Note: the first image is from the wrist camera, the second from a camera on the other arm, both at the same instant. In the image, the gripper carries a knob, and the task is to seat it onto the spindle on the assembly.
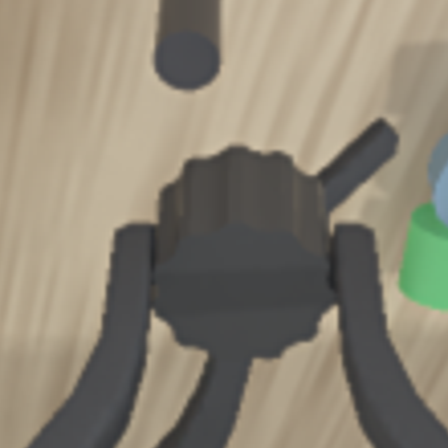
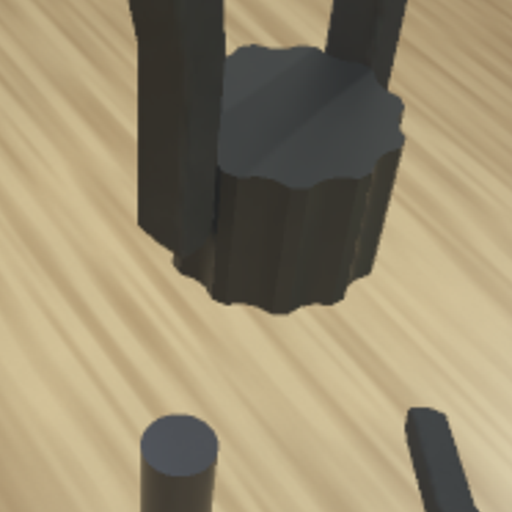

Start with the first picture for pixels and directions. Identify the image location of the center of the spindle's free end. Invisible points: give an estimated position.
(186, 61)

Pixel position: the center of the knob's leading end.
(242, 216)

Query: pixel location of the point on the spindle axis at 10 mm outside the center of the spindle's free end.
(183, 103)

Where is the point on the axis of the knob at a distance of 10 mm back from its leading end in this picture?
(242, 273)

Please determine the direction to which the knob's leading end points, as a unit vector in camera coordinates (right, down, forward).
[0.00, -0.65, 0.76]

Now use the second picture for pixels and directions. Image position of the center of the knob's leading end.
(270, 239)

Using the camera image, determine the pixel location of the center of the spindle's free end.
(179, 444)

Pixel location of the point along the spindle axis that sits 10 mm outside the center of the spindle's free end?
(182, 387)

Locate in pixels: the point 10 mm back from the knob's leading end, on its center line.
(283, 149)

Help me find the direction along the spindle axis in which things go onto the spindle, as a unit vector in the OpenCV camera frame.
[-0.03, 0.59, 0.81]

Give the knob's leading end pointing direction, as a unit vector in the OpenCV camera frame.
[-0.03, 0.59, 0.80]

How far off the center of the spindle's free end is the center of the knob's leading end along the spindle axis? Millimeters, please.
28.1 mm

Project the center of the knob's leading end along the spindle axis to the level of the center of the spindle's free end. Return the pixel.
(244, 425)

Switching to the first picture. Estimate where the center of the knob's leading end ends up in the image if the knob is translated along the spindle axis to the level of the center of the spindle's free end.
(242, 84)

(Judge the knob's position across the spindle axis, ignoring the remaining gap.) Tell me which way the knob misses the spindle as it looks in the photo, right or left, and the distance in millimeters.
Right, 7.4 millimeters

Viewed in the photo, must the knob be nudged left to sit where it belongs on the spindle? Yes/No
Yes

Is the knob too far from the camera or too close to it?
Too far from the camera, by 3.1 mm.

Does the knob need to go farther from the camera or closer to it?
Closer to the camera, by 3.1 mm.
